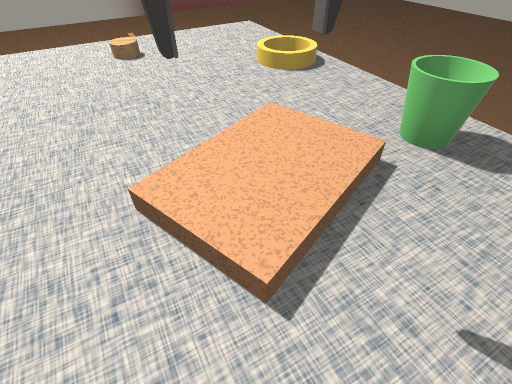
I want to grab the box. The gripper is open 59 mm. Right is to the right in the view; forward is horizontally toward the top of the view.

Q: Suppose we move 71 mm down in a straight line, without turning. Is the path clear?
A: Yes.
